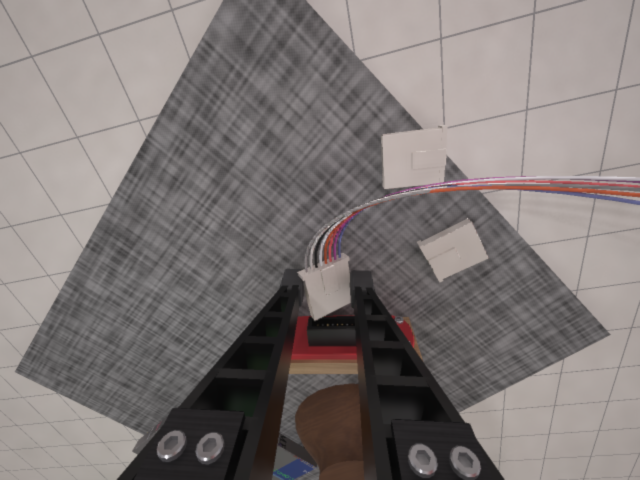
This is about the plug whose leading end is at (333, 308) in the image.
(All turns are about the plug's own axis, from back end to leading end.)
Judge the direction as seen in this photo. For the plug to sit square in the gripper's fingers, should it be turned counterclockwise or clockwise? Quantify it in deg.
31° clockwise

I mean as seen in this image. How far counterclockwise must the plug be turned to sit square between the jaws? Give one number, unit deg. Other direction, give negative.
-31

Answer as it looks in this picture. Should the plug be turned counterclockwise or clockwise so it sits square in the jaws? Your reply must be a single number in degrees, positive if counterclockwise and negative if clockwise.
-31

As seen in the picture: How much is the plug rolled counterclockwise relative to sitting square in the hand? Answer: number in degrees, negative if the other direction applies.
31
